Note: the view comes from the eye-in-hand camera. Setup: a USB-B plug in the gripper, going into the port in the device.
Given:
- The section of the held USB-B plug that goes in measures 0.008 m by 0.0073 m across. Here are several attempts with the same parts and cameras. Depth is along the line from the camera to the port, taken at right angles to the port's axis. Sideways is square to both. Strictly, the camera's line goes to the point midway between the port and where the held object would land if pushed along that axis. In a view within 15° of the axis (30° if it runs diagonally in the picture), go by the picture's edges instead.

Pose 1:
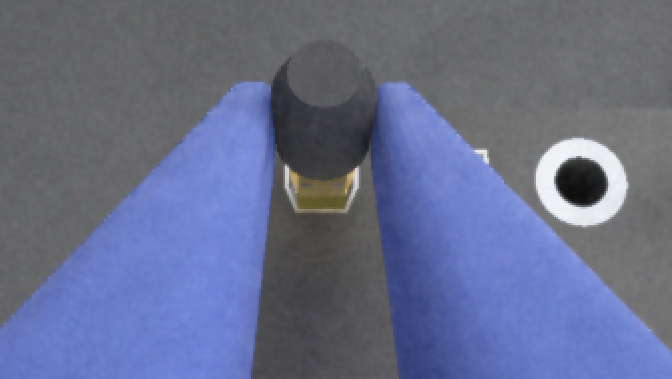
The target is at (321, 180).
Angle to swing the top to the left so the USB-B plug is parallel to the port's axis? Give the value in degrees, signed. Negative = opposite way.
0

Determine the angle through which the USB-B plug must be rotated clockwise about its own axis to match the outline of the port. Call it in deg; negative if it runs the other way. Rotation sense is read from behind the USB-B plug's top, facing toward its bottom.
0

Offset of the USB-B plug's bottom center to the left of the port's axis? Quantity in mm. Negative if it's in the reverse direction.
0

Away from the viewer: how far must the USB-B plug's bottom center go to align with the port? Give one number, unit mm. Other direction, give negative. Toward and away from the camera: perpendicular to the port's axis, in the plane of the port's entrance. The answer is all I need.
0

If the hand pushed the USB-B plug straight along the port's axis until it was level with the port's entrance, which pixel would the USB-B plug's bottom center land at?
(321, 180)

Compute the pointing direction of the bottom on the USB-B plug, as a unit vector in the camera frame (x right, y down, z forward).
[-0.02, 0.28, 0.96]

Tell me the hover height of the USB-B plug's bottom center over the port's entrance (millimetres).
5 mm

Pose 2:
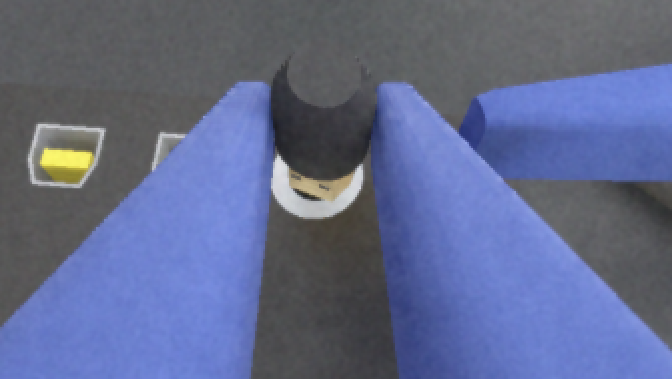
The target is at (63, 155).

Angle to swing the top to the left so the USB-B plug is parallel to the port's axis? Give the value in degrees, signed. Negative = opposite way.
+2

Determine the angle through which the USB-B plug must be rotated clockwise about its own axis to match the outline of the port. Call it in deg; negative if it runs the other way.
-15

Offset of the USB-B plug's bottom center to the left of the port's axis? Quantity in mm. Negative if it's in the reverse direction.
-28

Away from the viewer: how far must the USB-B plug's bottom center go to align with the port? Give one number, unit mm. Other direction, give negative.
+20

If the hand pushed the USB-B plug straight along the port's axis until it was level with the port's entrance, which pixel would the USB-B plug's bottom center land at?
(324, 177)

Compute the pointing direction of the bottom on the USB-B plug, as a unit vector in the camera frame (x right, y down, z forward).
[-0.02, 0.28, 0.96]

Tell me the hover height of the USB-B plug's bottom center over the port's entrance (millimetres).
3 mm

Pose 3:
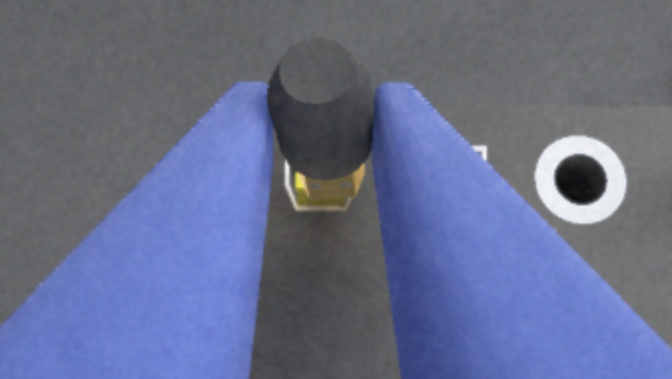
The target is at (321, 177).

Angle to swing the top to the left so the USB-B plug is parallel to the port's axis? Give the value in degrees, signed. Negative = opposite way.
-4

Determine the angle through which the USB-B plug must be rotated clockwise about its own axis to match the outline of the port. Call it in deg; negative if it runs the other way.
+3

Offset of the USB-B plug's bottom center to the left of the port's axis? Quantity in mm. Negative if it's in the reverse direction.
-1

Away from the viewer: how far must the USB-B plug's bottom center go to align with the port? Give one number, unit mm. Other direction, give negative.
+1

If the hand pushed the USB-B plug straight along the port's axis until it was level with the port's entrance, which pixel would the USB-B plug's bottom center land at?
(330, 182)

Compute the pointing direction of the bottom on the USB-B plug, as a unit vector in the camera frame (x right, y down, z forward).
[0.04, 0.30, 0.95]

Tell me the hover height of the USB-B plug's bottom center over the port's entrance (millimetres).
6 mm

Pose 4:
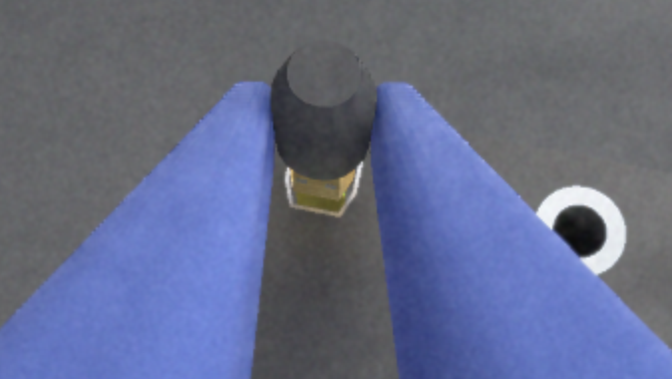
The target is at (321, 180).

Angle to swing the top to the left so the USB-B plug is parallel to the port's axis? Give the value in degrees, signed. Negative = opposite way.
0

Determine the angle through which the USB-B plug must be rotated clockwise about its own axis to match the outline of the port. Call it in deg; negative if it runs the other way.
0

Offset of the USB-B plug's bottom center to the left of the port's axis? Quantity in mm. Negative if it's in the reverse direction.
0

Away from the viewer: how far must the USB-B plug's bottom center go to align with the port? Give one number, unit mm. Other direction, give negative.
0

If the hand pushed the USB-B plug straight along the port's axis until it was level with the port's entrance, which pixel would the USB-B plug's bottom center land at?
(321, 180)

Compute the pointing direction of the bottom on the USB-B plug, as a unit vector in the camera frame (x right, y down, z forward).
[-0.02, 0.28, 0.96]

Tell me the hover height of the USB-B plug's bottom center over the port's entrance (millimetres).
6 mm

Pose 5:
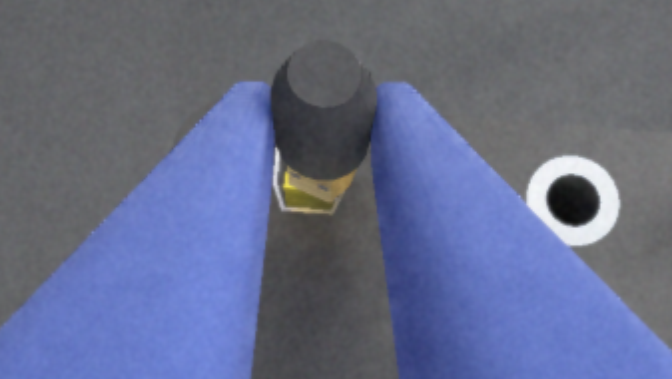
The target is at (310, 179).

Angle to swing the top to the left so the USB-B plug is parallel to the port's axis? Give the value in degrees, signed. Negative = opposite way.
0

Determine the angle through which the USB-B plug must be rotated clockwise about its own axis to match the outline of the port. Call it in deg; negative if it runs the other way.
-20

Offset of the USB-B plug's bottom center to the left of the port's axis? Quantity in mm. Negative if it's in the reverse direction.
-1

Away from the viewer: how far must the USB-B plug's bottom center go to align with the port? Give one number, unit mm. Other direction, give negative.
0

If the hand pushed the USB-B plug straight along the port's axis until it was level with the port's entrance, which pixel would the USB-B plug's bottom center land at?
(321, 177)

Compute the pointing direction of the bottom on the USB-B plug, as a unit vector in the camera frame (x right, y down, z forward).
[-0.02, 0.28, 0.96]

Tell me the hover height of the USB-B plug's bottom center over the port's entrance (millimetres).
4 mm
